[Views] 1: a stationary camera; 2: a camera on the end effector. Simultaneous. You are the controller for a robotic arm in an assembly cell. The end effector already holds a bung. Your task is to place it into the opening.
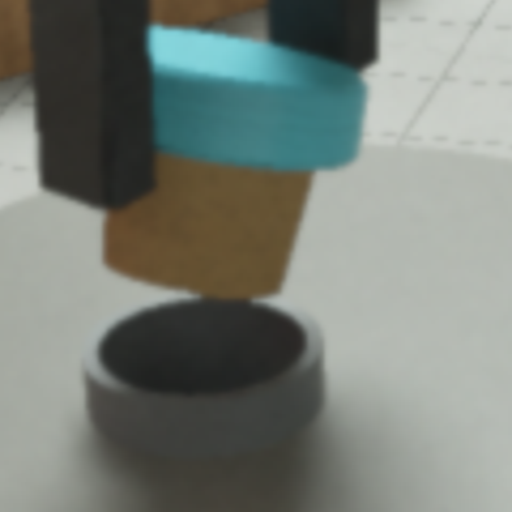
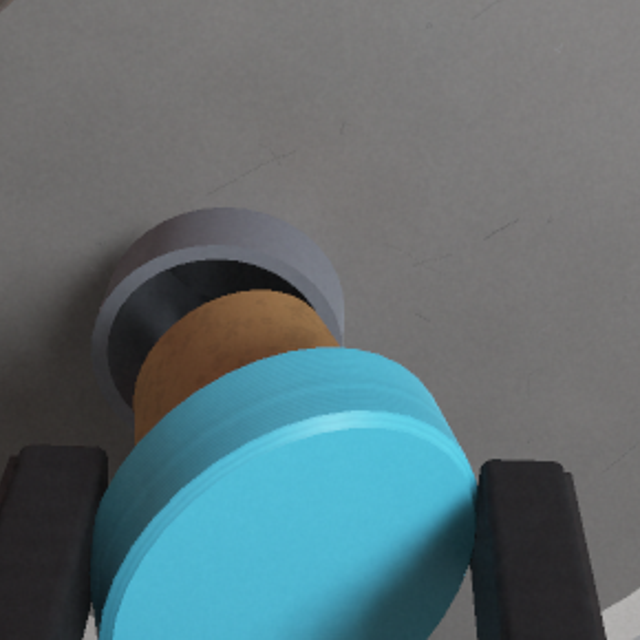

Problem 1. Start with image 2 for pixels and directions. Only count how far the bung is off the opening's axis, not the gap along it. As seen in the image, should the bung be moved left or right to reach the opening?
Left
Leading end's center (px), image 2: (235, 377)
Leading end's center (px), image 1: (192, 276)
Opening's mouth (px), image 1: (202, 344)
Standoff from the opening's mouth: 7.8 mm
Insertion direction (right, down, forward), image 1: [0.04, 0.82, 0.57]
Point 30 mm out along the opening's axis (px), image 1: (185, 134)
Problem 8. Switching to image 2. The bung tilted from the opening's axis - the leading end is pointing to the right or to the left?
Left
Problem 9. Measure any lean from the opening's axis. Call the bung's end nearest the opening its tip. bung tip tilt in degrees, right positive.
-20
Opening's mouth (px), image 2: (217, 354)
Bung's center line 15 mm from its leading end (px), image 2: (267, 475)
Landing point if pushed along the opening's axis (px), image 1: (196, 329)
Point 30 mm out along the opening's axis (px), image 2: (177, 566)
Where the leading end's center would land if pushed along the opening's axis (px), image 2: (242, 332)
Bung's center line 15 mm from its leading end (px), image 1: (209, 163)
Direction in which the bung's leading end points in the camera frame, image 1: [-0.17, 0.93, 0.32]
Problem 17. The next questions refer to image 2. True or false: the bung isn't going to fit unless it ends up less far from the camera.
False
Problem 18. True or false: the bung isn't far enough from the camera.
True
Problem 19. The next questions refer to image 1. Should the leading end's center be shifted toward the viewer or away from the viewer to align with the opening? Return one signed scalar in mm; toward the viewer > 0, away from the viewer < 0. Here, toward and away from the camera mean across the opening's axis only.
4.5
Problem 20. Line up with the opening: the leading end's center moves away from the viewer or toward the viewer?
Toward
